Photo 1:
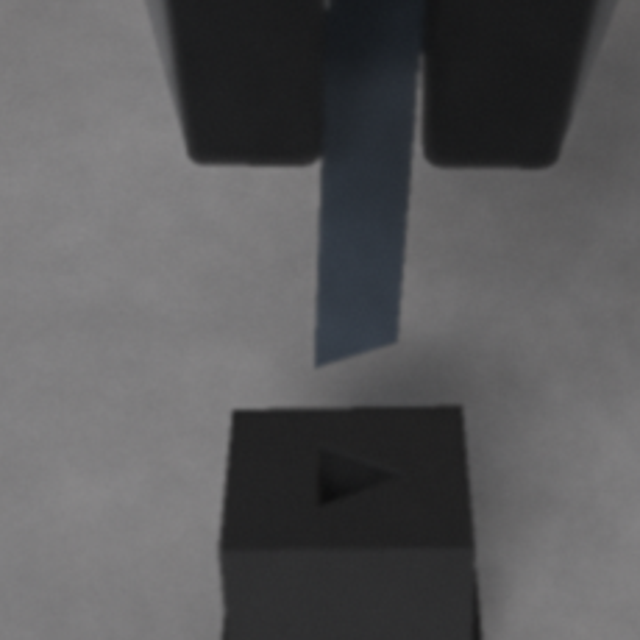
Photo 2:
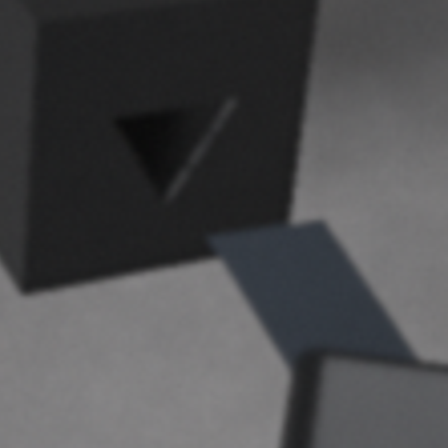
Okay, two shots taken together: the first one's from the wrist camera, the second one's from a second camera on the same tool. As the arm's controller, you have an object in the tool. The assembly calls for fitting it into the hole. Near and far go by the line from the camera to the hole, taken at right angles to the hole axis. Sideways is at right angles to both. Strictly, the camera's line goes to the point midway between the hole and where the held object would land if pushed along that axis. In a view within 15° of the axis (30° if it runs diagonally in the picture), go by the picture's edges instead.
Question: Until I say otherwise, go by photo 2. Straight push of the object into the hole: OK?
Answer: Not yet. Tilt the object's tail end 4 degrees right, pivoting on its leading end. Then guide it straight in.
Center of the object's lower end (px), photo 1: (342, 340)
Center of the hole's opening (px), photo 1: (346, 474)
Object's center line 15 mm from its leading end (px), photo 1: (351, 168)
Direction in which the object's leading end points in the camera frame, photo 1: [-0.03, 0.73, 0.68]
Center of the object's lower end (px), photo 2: (261, 256)
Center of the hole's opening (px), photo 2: (171, 141)
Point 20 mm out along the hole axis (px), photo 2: (313, 321)
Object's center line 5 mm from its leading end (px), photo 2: (294, 308)
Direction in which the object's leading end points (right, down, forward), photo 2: [-0.45, -0.59, 0.67]
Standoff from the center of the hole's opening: 13 mm
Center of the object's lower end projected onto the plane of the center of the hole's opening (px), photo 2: (170, 140)
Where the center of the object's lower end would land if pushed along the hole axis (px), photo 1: (346, 474)
